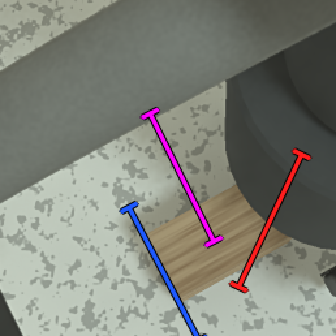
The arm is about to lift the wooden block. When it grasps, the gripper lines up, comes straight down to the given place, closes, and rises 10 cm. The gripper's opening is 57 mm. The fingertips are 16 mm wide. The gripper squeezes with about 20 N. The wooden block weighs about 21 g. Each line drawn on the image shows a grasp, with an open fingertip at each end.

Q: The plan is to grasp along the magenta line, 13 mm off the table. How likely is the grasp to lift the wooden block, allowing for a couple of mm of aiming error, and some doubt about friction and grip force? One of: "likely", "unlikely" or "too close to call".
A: unlikely
